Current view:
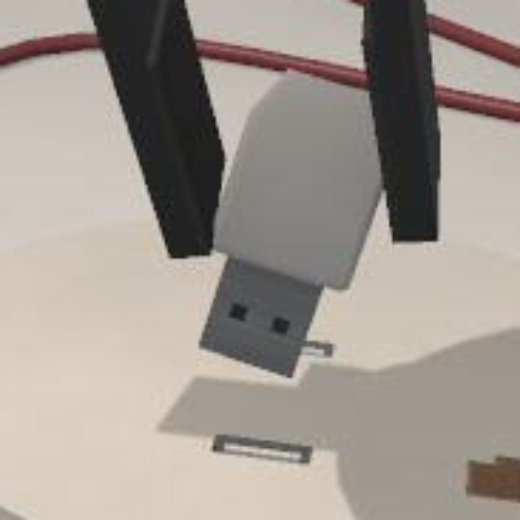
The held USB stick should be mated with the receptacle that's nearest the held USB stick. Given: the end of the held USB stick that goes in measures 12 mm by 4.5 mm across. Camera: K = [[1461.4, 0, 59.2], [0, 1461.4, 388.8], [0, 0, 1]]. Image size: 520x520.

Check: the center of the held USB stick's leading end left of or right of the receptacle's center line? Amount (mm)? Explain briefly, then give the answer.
Tip at [245, 360], receptacle at [262, 449]
Gap along the axis ≈ 12.0 mm
Pushed straight in, it lands at [238, 445]
Its miss has a component of 23.4 px left
Scale that way ≈ 8.01 px/mm
Offset = 23.4 / 8.01 = 2.9 mm
Answer: left, 2.9 mm

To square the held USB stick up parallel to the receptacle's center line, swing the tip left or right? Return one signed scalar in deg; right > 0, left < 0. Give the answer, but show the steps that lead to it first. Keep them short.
Tip at [245, 360]
30 mm back along its center line: [326, 121]
If it were straight, that would be at [265, 121]
The difference has a component of 61.6 px right
At about 8.78 px/mm, that's 61.6 / 8.78 = 7.0 mm
Its rear end leans asin(7.0 / 30) = 13° that way, so its tip points left
Answer: 13

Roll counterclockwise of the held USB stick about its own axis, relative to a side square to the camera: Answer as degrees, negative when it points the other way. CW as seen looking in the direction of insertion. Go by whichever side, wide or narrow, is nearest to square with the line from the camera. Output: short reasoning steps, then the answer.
Across its tip, its midline runs from [199, 344] to [292, 375]
Square to the camera, that would run from [199, 344] to [293, 375]
So it's rolled about 1° clockwise
Answer: -1

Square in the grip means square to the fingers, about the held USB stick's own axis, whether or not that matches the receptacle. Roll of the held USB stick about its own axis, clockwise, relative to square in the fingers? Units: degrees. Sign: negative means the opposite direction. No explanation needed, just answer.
-7

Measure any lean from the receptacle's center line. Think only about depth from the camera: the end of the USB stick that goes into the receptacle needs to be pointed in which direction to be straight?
Away from the camera

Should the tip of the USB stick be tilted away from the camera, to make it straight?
Yes

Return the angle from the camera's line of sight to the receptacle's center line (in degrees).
61 degrees

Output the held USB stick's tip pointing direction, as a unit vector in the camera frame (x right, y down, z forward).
[-0.28, 0.93, 0.25]

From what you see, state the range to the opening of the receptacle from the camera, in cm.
18.6 cm

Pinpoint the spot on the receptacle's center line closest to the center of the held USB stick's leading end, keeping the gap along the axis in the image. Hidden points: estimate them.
[269, 363]
